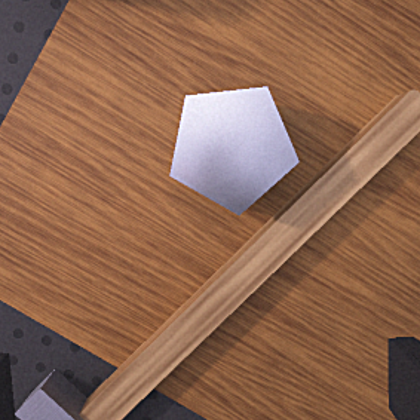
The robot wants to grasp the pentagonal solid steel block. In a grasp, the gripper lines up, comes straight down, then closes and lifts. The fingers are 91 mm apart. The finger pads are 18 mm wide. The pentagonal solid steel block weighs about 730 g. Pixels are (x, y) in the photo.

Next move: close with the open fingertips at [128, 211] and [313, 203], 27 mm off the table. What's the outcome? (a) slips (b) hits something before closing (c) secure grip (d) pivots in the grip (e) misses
a
